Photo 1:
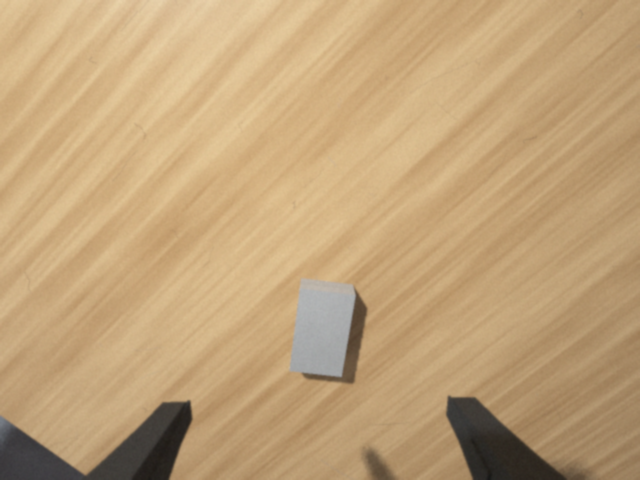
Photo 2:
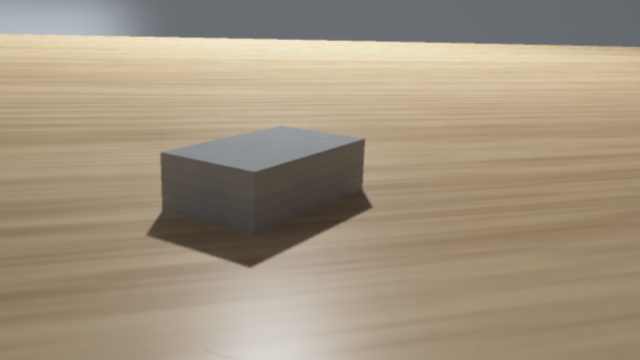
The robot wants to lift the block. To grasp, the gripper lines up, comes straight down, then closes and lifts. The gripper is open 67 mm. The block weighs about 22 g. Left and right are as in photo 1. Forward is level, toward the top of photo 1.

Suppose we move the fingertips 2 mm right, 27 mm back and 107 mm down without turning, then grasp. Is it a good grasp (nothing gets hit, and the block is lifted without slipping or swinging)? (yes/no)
yes

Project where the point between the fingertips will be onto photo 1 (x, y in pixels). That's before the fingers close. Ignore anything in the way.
(320, 313)

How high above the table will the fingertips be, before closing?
10 mm
